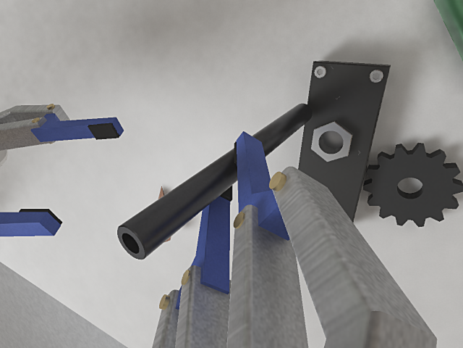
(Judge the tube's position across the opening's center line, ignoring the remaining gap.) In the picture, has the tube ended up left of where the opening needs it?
Yes
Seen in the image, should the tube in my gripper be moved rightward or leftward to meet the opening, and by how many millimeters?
Rightward, 18.2 mm
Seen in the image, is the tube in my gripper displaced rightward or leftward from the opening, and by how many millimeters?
Leftward, 18.2 mm
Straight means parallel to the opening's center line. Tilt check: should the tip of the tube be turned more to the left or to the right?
left
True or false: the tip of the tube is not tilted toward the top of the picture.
False
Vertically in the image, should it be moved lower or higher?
Lower
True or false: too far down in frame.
False
